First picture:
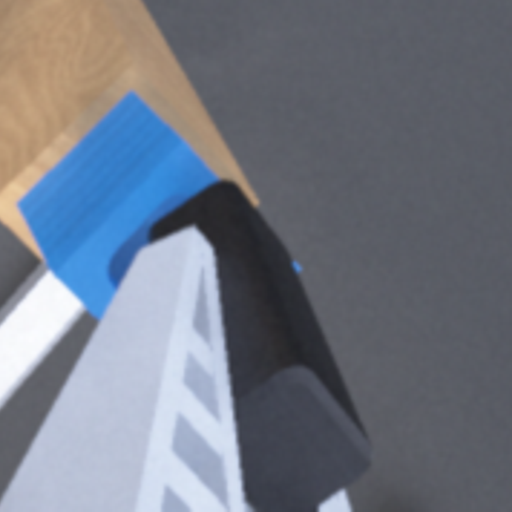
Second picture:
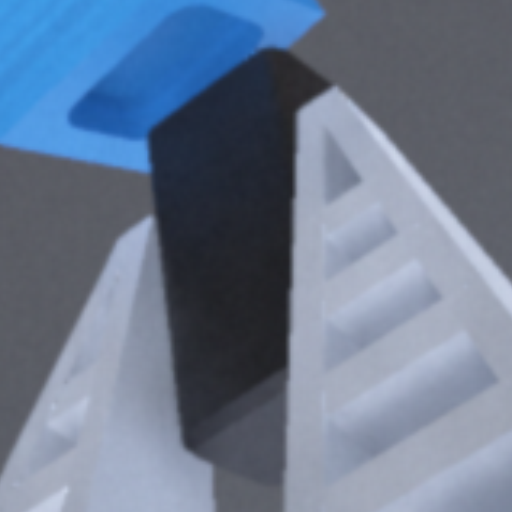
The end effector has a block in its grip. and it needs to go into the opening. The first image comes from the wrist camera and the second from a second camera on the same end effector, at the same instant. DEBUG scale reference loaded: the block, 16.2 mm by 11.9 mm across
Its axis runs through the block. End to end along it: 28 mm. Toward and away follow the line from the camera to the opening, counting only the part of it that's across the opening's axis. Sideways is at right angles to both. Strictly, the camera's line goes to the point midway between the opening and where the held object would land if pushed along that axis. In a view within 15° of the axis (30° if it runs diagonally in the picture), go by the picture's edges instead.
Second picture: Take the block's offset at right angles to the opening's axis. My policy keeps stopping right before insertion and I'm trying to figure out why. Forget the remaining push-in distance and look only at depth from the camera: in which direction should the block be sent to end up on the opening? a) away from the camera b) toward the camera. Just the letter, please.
b
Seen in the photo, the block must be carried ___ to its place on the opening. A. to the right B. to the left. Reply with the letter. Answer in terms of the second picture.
B
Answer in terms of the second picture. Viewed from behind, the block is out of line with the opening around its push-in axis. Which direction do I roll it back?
Counterclockwise
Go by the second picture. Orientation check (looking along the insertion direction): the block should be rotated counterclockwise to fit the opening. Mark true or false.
True
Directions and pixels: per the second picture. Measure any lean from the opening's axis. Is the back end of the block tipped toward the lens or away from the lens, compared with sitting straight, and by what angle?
Toward the lens, 12°
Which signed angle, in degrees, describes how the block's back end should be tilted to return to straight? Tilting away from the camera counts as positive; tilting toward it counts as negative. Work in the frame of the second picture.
+12°
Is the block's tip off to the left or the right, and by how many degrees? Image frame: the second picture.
The right, 11°
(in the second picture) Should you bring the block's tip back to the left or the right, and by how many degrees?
The left, 11°
